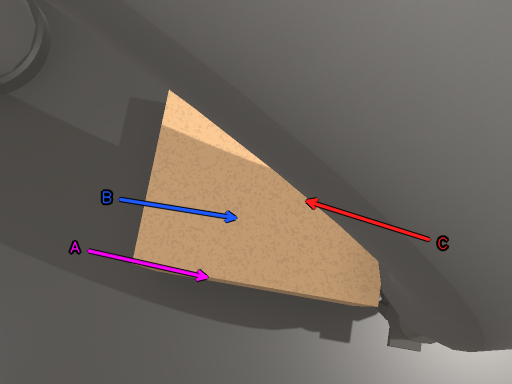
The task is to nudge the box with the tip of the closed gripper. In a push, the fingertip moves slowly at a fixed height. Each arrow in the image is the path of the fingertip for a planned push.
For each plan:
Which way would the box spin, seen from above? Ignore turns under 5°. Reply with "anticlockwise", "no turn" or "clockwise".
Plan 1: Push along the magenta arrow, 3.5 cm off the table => anticlockwise
